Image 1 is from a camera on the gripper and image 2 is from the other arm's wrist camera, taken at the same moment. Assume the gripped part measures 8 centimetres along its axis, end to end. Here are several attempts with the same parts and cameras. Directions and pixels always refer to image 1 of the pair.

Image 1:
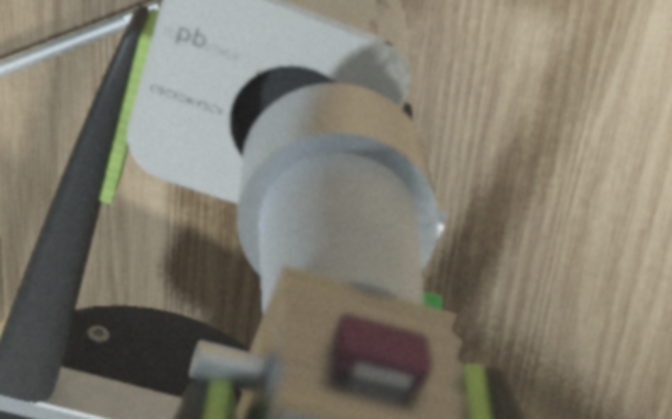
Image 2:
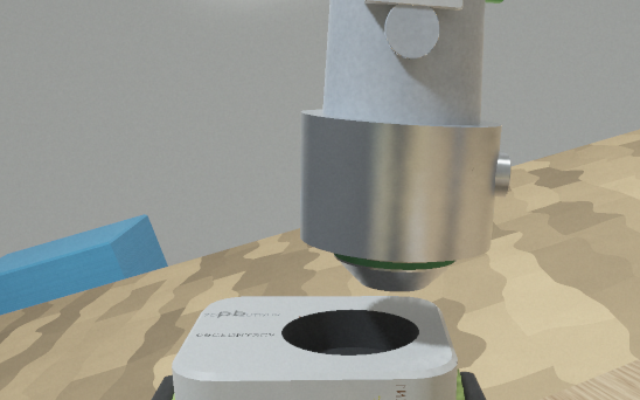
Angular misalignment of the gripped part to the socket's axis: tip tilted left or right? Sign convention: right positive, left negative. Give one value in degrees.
-3
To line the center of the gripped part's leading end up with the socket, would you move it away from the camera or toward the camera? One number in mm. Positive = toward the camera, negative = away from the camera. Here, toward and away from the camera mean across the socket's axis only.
0
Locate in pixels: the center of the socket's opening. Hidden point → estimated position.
(294, 127)
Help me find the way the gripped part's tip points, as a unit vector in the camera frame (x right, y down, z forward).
[-0.15, -0.58, 0.80]

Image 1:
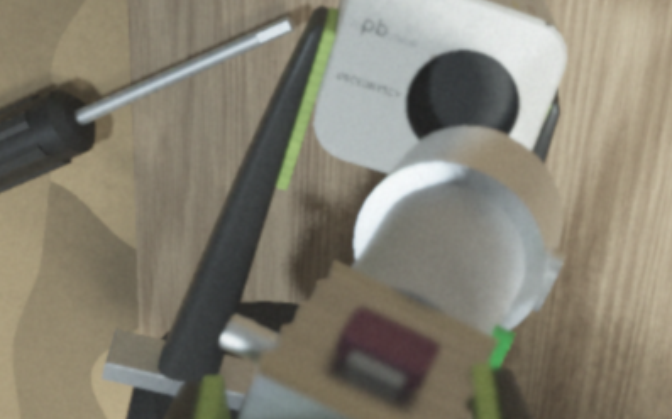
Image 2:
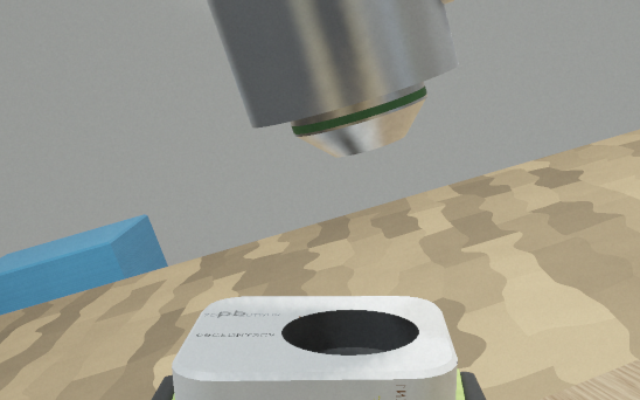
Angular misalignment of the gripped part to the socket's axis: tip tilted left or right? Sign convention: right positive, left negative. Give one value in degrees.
15
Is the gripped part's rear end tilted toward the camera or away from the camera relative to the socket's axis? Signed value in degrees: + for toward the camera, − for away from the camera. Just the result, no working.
8
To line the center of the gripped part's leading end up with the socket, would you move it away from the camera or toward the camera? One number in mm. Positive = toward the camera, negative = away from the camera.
5
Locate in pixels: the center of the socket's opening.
(463, 105)
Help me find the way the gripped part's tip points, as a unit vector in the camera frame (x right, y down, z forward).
[0.18, -0.47, 0.86]

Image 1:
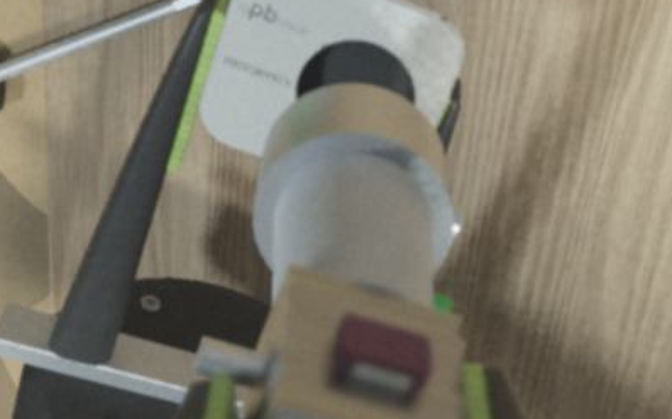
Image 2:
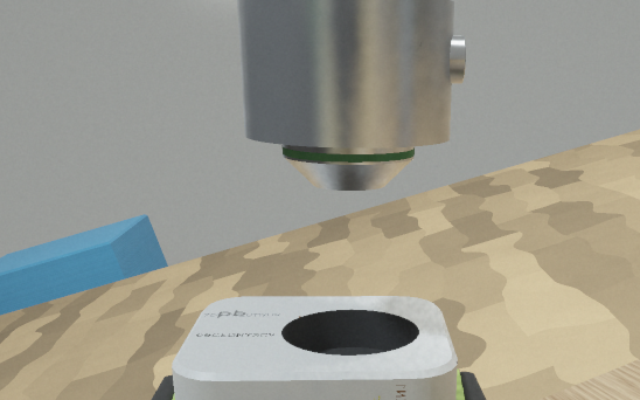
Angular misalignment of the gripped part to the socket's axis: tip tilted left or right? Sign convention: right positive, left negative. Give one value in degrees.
0
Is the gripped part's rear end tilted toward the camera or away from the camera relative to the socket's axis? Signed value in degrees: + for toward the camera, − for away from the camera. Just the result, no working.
0
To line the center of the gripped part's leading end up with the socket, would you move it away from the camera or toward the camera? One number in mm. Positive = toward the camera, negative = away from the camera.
0
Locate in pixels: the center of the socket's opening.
(355, 97)
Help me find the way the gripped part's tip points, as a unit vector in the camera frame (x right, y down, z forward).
[-0.11, -0.58, 0.81]

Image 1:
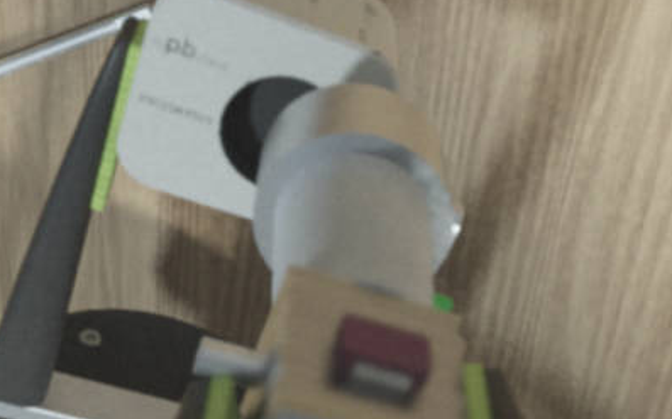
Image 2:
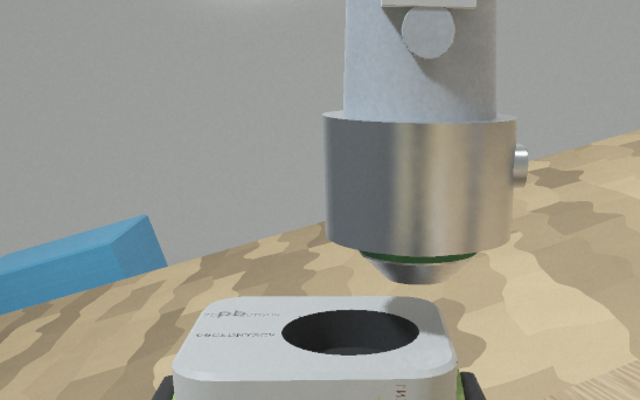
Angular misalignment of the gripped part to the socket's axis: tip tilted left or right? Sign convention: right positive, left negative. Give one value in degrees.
0
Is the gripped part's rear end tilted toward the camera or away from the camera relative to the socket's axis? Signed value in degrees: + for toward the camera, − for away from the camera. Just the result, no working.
0
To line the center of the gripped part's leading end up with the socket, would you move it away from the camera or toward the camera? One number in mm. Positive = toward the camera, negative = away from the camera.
-2
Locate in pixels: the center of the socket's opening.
(284, 136)
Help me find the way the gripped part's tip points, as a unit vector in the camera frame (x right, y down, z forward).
[-0.11, -0.58, 0.81]

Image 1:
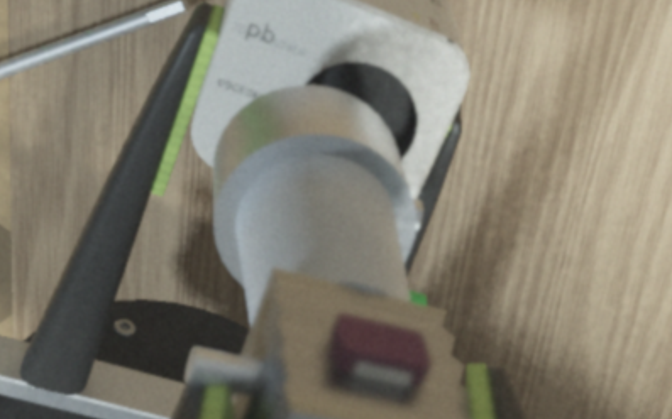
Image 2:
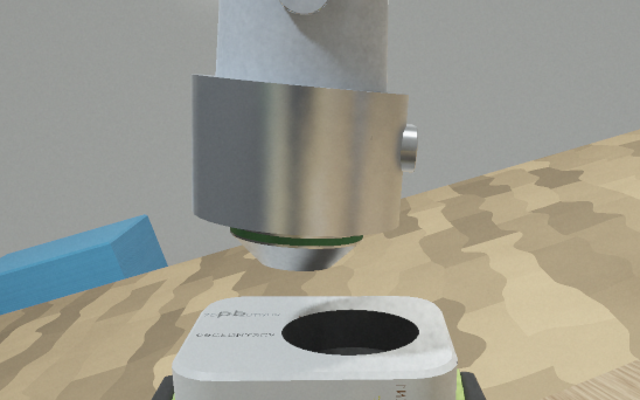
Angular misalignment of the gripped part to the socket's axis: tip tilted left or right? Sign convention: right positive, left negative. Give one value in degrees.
-4
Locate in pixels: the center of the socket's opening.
(355, 121)
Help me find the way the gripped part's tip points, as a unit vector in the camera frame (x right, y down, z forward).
[-0.22, -0.57, 0.79]
